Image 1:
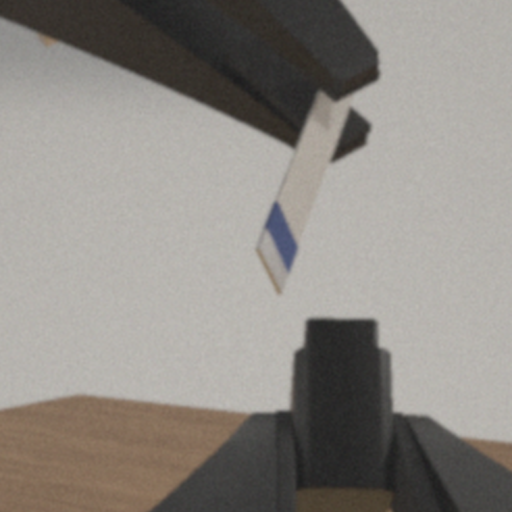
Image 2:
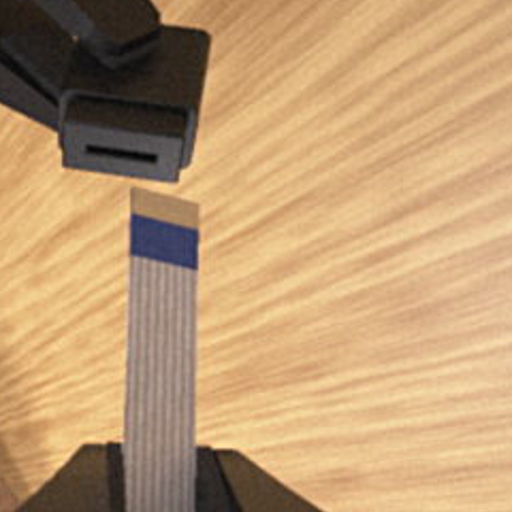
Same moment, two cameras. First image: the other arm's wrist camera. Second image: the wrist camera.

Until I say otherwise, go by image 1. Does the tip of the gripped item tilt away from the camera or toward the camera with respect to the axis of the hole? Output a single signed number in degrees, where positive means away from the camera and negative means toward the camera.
-9
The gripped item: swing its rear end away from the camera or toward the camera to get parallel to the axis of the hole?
toward
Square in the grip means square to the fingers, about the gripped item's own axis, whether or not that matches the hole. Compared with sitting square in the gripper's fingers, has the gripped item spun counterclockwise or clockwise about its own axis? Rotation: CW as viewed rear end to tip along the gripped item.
clockwise
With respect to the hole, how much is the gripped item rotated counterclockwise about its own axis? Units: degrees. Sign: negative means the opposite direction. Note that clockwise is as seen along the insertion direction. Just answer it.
-23
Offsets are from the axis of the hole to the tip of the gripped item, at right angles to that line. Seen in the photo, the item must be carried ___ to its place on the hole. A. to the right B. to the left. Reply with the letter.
A
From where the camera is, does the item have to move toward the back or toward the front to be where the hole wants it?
front
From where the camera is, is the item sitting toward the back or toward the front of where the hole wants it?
back
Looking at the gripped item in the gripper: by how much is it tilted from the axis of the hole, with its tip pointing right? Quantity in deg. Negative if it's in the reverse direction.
-15
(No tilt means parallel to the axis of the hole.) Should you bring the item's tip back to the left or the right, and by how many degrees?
The right, 15°
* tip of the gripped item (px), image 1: [268, 271]
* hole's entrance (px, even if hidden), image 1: [336, 350]
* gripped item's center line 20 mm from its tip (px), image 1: [303, 181]
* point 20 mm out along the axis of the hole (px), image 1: [335, 229]
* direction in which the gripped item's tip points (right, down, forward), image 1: [-0.28, 0.83, -0.48]
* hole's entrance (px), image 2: [121, 154]
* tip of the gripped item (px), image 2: [165, 196]
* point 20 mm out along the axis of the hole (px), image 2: [100, 250]
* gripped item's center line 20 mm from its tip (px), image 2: [162, 334]
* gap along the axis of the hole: 18 mm
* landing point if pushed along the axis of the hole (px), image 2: [181, 109]
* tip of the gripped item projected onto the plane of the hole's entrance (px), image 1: [266, 374]
